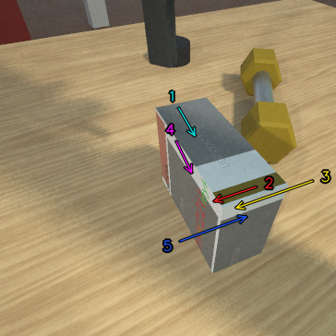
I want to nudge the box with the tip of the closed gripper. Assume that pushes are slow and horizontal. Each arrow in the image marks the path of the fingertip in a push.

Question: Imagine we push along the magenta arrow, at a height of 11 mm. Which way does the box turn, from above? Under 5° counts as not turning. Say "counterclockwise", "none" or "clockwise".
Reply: none

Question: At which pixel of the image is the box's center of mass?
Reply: [209, 181]

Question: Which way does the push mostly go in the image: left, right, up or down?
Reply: down

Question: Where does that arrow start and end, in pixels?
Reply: From [176, 141] to [191, 172]
